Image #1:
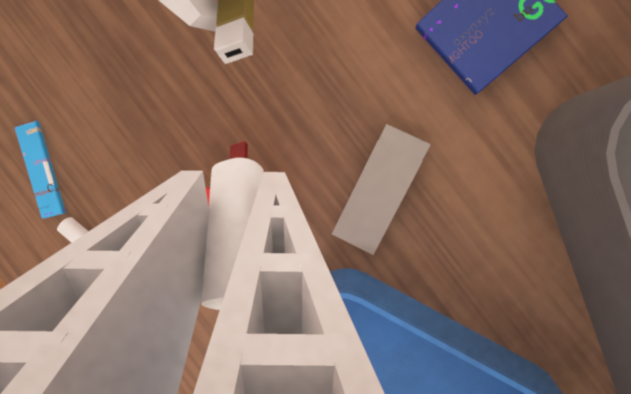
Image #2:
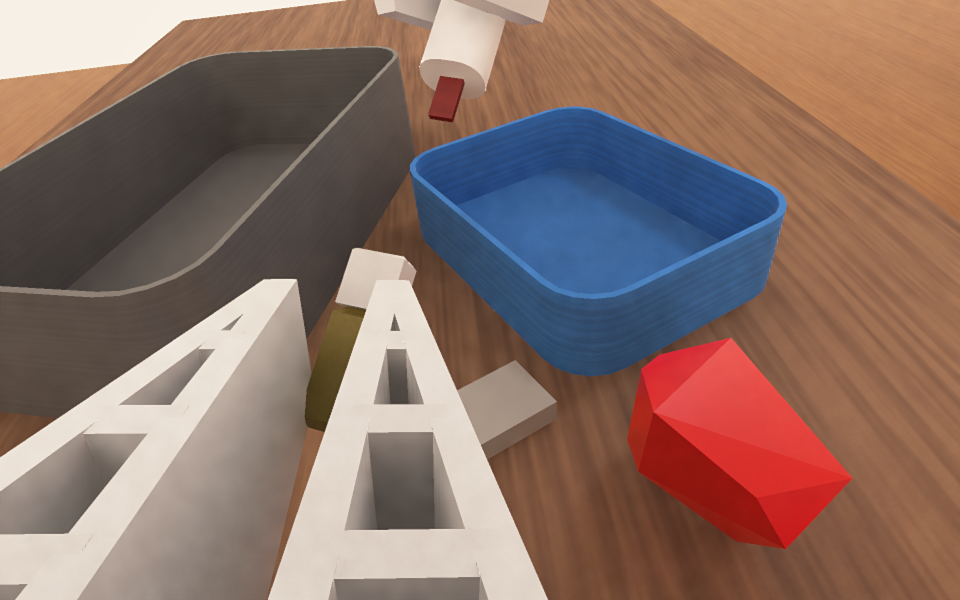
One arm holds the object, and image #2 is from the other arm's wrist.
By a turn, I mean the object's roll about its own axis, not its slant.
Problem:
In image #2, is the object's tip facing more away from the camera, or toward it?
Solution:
toward

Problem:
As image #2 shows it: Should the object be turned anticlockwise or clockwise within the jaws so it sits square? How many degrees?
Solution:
24.5° anticlockwise
